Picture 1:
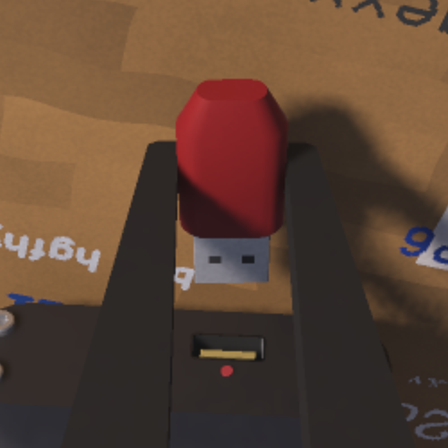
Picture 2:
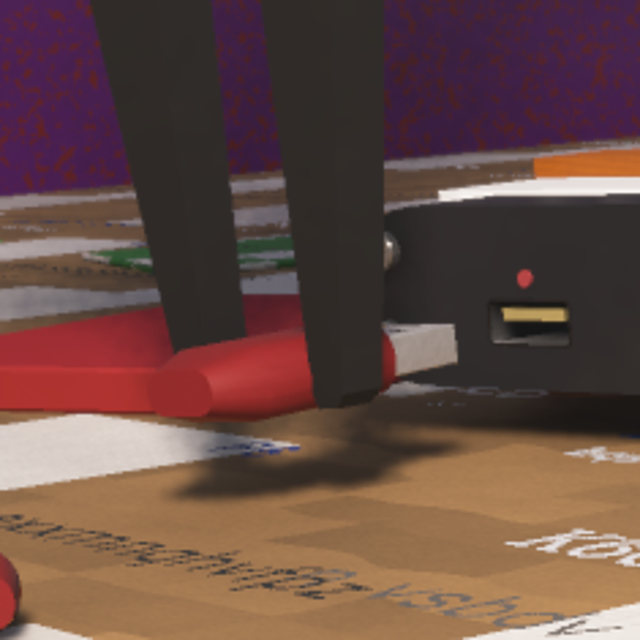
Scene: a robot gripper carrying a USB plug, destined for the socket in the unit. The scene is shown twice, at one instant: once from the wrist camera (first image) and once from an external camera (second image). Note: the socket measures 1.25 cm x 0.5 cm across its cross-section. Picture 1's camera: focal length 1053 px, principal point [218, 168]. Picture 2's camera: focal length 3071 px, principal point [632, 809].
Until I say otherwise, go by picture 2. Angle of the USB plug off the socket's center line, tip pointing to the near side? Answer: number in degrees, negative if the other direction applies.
-1.5

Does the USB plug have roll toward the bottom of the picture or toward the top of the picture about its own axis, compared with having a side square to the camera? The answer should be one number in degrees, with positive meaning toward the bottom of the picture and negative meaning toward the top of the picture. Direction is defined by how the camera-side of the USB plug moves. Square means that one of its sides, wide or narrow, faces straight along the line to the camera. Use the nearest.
7.1

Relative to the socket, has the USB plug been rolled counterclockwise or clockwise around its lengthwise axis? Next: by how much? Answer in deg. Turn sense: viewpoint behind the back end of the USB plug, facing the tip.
counterclockwise, 2.6°

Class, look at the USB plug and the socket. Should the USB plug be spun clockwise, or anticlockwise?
clockwise
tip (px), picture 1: [231, 273]
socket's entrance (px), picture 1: [227, 347]
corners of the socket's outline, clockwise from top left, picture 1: [193, 334], [263, 337], [263, 360], [191, 356]
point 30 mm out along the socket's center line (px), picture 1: [233, 228]
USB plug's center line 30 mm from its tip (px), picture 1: [231, 132]
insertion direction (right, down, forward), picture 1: [-0.02, 0.73, 0.68]
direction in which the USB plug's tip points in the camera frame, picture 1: [0.01, 0.74, 0.67]
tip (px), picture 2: [418, 344]
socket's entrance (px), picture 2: [529, 323]
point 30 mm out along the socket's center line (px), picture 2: [352, 354]
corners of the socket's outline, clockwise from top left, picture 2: [489, 301], [567, 302], [569, 345], [492, 342]
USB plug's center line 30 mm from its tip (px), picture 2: [232, 382]
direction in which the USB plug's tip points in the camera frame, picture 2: [0.61, -0.25, 0.75]
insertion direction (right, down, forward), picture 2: [0.64, -0.23, 0.73]
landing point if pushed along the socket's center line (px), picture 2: [529, 324]
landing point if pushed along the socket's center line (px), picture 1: [228, 346]
